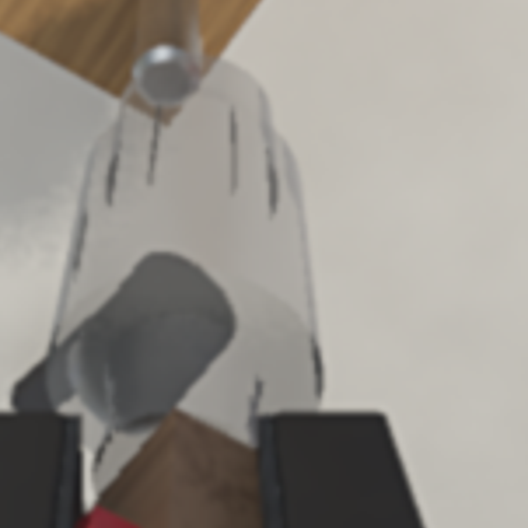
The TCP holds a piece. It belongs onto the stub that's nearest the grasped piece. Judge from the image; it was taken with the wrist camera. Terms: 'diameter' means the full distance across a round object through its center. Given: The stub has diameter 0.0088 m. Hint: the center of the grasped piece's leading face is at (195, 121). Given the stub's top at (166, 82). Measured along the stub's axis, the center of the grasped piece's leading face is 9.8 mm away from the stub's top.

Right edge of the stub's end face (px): (191, 82)
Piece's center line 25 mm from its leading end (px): (189, 258)
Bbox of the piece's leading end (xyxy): [118, 52, 272, 186]
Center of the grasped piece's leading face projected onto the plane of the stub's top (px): (194, 80)

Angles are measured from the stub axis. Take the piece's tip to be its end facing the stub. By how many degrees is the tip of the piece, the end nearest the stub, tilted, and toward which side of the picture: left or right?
2° to the right

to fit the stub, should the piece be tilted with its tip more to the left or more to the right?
left

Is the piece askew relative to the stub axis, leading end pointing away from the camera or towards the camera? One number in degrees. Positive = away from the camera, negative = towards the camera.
-1

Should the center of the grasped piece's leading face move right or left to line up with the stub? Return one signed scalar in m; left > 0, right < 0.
0.0036

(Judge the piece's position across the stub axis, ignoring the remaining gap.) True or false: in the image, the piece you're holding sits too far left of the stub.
False
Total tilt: 2°
